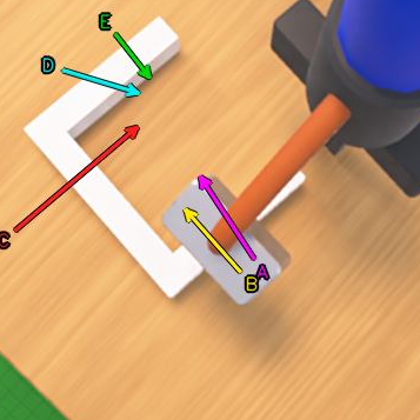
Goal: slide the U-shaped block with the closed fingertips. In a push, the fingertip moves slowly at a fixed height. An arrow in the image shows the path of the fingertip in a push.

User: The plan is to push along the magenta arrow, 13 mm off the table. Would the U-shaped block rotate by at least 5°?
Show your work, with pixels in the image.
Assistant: The push goes from (253, 258) to (200, 177).
In the image, it goes mostly up.
The center of mass is at (148, 171).
The push's line passes right of the center of mass.
Pushing up, right of the center of mass, turns it counterclockwise.
Answer: Yes
